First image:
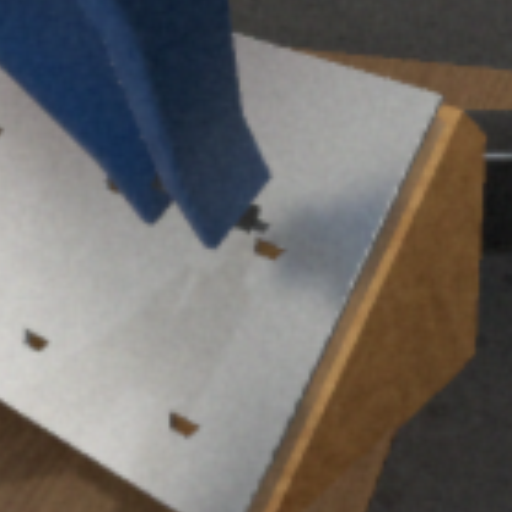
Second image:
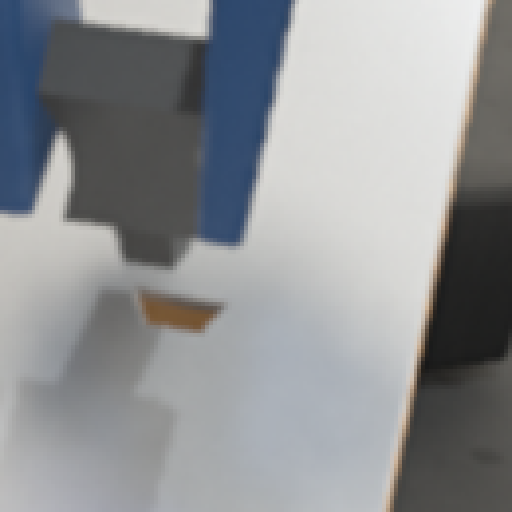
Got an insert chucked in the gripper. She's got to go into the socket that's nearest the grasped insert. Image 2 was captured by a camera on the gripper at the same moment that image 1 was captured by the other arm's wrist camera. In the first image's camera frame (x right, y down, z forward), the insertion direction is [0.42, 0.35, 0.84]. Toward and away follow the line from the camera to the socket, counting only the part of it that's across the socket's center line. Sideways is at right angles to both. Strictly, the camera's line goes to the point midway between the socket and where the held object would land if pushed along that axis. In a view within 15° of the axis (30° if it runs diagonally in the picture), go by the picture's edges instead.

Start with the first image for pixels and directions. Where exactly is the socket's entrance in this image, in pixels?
[266, 249]
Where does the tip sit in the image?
[256, 226]
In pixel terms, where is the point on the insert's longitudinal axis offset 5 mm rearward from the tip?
[245, 219]
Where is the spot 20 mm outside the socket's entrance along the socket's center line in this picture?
[221, 224]
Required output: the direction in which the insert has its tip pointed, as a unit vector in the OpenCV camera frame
[0.42, 0.35, 0.84]
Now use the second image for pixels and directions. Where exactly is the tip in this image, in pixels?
[151, 255]
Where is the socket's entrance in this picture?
[176, 312]
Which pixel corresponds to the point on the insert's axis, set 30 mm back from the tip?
[131, 79]
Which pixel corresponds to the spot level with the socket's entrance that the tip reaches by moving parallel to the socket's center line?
[152, 270]
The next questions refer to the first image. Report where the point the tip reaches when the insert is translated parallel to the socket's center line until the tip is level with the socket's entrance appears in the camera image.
[263, 230]
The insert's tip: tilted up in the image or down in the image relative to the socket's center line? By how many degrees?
0 degrees
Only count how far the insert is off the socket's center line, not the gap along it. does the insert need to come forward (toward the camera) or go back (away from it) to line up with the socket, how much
forward, 3.9 mm
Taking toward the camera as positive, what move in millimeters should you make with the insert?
3.9 mm
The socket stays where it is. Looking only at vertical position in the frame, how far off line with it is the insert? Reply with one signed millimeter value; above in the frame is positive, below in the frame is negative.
+3.8 mm
